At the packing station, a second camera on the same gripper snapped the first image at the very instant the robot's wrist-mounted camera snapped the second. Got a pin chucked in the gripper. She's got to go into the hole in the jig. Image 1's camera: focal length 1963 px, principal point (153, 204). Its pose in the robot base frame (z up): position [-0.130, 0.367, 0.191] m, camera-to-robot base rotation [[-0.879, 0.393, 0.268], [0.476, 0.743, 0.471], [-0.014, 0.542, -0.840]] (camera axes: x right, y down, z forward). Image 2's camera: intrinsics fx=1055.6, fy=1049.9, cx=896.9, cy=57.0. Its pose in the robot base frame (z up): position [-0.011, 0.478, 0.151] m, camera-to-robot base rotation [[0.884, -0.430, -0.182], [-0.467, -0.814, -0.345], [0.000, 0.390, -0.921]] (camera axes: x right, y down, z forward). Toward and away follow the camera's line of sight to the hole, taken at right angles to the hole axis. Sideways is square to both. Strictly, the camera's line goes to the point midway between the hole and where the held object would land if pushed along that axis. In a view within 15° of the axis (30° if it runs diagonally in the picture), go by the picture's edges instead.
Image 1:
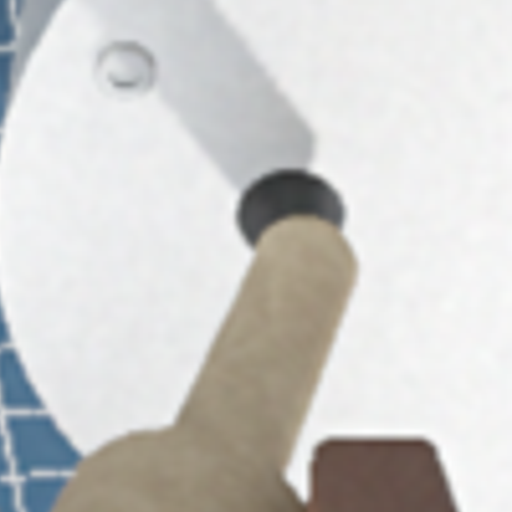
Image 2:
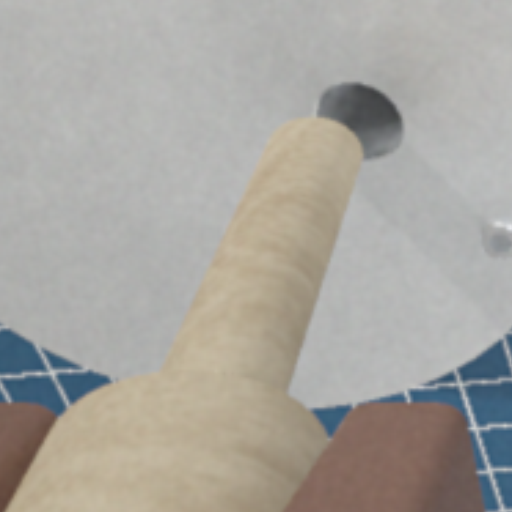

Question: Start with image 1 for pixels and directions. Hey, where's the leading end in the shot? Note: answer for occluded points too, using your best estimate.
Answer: (307, 265)
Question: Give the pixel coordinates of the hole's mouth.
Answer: (290, 216)
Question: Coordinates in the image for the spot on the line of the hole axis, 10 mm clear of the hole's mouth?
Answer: (295, 279)
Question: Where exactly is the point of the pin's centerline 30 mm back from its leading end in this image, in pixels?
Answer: (230, 447)
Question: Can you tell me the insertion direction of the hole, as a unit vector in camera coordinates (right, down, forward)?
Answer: [0.01, -0.54, 0.84]
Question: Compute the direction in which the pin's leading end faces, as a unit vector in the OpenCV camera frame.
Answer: [0.26, -0.43, 0.87]
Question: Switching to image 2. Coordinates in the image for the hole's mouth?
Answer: (358, 122)
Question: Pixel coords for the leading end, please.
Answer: (315, 153)
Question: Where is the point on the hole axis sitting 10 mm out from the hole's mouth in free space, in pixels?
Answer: (315, 163)
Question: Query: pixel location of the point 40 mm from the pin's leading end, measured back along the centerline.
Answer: (203, 437)
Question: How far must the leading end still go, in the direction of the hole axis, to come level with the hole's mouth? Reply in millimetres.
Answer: 7.8 mm
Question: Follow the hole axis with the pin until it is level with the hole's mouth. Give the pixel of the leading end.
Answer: (349, 121)
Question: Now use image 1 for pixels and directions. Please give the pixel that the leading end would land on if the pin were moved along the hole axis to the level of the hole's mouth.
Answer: (303, 217)
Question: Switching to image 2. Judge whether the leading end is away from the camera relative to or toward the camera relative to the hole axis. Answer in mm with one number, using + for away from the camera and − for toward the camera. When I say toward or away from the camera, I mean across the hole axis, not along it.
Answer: 0.8
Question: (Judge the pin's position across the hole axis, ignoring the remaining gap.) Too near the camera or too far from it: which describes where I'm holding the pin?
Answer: Too far from it.
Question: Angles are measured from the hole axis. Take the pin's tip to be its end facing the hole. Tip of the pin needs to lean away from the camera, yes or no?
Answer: No
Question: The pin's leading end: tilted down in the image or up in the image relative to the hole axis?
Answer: Up
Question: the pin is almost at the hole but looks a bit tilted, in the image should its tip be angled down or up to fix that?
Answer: its tip should be angled down.
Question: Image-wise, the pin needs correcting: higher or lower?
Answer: Lower
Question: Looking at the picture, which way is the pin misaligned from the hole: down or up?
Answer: Up
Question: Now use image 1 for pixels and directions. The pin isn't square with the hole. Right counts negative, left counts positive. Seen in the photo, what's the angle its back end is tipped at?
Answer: 13.5°
